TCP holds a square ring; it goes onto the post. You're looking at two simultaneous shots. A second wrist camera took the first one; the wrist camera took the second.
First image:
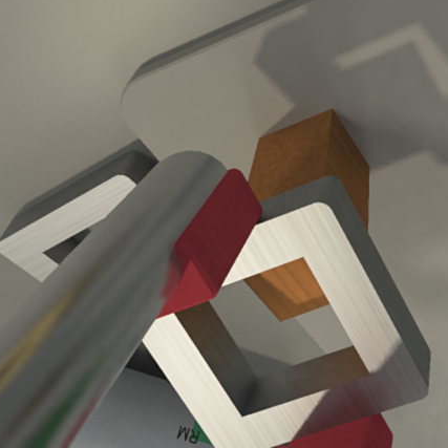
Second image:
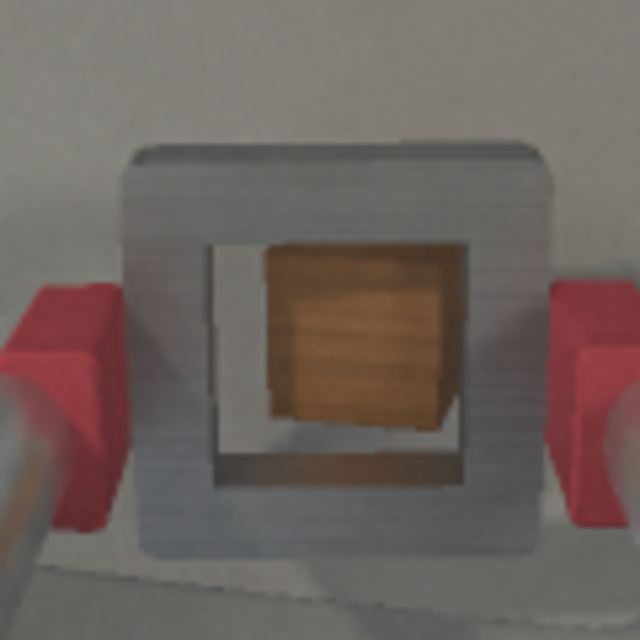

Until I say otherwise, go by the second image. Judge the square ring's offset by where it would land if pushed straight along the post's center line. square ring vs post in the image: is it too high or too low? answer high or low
high

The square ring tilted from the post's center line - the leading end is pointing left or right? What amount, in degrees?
15 degrees left

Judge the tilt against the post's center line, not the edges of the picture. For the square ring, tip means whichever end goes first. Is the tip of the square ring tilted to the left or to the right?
The tip is tilted to the left.

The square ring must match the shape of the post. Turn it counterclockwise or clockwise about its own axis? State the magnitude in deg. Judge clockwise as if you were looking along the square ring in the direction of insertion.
0 degrees
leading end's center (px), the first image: [285, 304]
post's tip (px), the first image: [298, 276]
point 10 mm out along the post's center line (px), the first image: [292, 327]
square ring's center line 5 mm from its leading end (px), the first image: [277, 326]
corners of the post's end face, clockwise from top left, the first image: [227, 261], [319, 227], [367, 290], [280, 321]
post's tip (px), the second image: [351, 342]
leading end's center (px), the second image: [337, 338]
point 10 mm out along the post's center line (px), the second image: [324, 378]
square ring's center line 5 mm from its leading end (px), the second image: [337, 356]
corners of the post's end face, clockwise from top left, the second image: [264, 251], [440, 262], [437, 432], [268, 417]
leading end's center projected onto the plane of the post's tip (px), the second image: [350, 322]
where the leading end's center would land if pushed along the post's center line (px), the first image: [288, 281]

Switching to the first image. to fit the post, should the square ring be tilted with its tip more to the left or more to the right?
left

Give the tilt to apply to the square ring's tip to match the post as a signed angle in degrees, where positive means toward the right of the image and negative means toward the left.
-9°
